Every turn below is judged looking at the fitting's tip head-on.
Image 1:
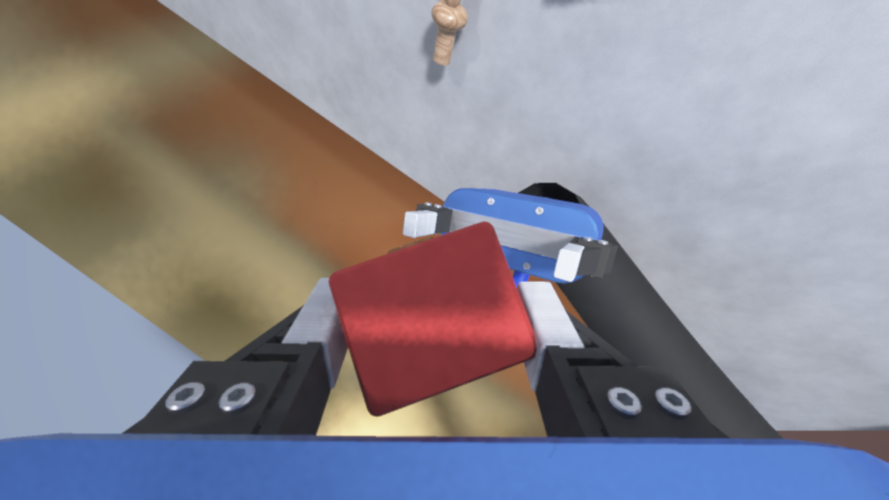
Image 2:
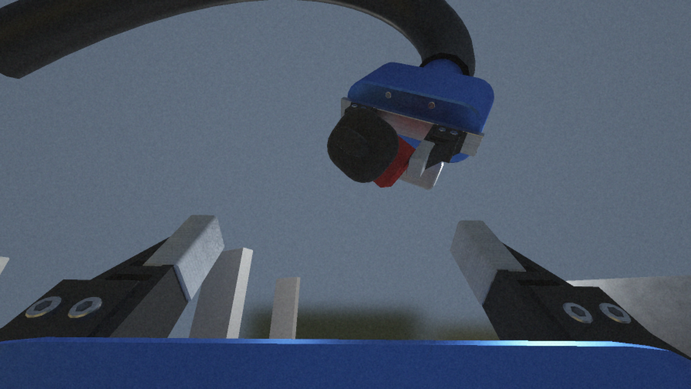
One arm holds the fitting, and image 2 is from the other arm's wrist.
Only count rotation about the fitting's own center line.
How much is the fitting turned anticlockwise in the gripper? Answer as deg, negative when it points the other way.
-20
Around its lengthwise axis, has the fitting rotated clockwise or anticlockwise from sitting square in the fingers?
clockwise
